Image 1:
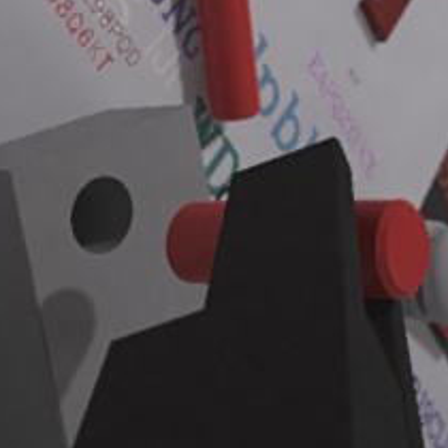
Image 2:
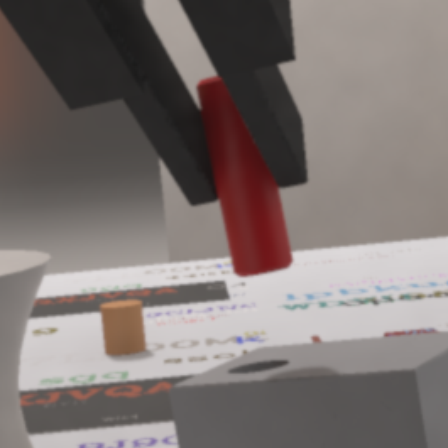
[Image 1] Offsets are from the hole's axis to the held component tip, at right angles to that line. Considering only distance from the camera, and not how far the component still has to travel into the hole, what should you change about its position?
Move it closer to the camera
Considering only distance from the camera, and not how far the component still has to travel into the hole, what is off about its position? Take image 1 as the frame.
It is too far from the camera
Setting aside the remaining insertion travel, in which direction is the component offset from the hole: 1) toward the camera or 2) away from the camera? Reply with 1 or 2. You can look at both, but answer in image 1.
2
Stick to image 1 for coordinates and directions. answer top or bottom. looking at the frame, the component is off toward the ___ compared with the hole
bottom
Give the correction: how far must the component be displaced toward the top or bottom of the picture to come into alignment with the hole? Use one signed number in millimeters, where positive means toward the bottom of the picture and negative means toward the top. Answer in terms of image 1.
-4.1 mm
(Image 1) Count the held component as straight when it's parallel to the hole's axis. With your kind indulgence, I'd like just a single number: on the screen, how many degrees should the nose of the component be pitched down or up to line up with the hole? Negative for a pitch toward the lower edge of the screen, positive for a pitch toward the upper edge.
+2°
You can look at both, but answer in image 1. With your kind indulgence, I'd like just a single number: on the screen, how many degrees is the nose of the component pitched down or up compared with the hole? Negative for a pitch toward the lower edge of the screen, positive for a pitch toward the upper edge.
-2°
